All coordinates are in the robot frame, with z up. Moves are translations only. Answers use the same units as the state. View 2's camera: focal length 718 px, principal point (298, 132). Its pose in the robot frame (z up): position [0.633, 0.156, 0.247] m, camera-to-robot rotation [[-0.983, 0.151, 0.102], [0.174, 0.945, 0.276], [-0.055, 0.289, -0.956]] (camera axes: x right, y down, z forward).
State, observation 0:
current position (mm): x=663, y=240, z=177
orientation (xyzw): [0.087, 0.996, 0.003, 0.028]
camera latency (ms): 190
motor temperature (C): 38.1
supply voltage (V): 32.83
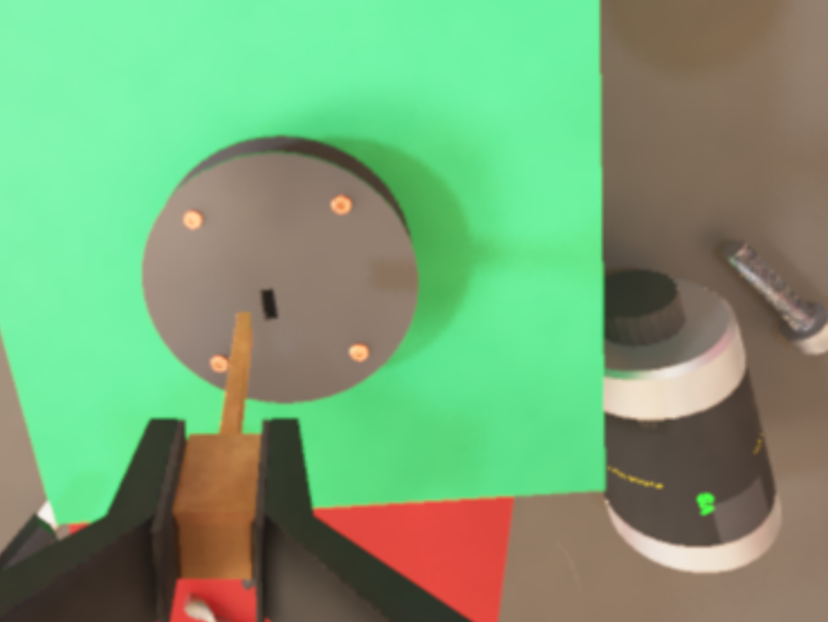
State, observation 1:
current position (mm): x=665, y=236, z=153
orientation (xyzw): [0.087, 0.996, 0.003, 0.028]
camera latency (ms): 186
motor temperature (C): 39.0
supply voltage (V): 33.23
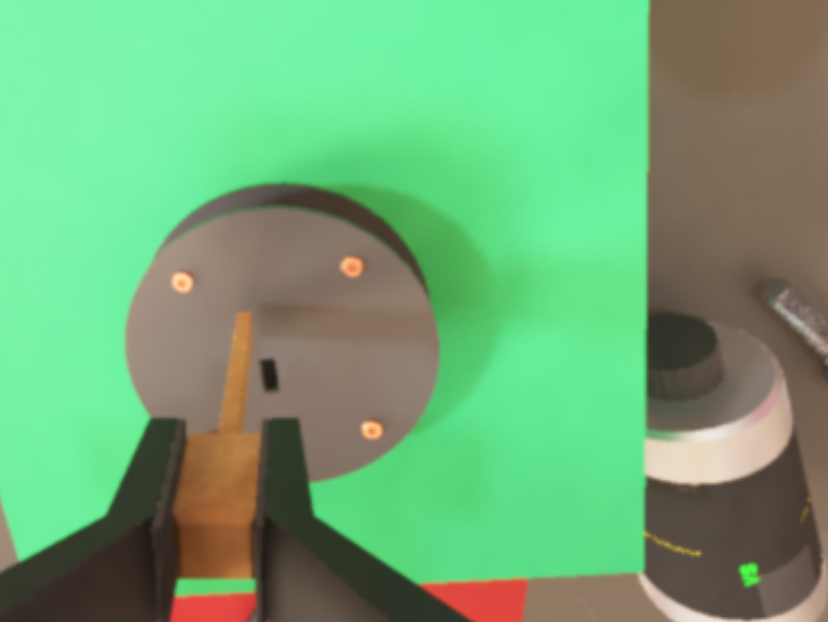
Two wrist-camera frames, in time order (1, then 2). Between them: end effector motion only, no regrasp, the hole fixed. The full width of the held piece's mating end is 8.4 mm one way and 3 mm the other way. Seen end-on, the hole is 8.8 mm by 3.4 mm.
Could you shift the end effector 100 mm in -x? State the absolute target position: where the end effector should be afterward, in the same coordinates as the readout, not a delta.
x=565, y=236, z=153
